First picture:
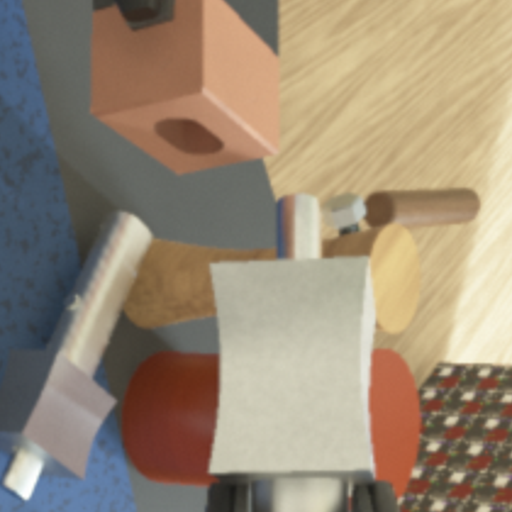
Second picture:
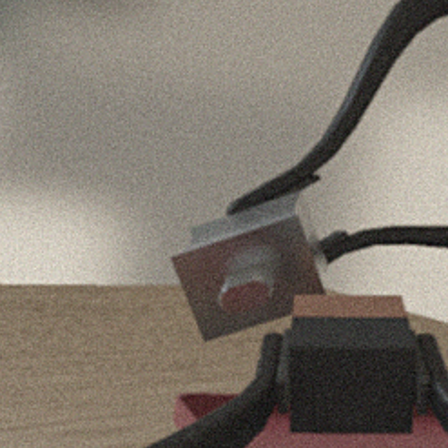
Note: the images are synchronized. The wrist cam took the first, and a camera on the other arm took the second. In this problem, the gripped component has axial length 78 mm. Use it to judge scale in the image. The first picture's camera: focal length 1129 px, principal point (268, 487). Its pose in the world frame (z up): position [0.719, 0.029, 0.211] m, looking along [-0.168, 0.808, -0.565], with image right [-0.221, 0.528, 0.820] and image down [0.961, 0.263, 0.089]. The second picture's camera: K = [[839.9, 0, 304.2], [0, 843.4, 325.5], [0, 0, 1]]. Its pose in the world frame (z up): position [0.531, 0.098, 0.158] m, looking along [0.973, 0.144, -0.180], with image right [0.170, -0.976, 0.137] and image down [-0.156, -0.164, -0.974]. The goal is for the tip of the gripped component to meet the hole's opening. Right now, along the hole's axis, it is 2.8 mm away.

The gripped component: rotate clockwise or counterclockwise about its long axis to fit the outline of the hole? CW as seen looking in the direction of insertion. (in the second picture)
counterclockwise
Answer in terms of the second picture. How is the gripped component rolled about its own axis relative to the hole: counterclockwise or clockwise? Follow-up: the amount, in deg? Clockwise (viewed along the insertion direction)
clockwise, 19°
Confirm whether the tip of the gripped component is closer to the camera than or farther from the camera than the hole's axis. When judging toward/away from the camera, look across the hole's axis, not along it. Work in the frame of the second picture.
closer
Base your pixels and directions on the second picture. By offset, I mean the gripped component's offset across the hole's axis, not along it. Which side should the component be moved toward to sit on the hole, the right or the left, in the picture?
right
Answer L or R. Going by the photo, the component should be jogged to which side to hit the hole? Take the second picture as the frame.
R
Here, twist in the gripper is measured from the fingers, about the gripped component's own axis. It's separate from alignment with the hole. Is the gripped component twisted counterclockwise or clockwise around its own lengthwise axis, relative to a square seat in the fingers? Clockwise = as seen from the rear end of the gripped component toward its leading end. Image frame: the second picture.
counterclockwise
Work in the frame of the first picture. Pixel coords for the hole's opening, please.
(189, 136)
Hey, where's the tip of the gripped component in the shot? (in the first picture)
(299, 207)
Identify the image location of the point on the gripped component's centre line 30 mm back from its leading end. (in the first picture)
(300, 462)
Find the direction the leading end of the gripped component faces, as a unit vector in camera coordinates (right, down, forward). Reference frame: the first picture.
[0.00, -0.99, 0.12]
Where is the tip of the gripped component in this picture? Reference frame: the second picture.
(244, 297)
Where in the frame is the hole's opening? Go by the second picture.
(347, 332)
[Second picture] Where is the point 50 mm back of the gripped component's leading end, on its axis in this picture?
(265, 229)
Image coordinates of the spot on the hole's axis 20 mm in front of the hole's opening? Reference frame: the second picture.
(345, 295)
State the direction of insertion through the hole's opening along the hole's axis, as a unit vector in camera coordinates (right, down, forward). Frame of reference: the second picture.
[-0.02, 0.33, -0.94]
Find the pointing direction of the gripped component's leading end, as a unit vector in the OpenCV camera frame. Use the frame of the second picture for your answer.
[-0.02, 0.33, -0.94]
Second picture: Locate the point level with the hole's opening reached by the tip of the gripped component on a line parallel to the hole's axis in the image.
(243, 302)
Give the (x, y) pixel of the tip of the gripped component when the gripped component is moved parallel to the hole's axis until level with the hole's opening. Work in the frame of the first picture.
(298, 184)
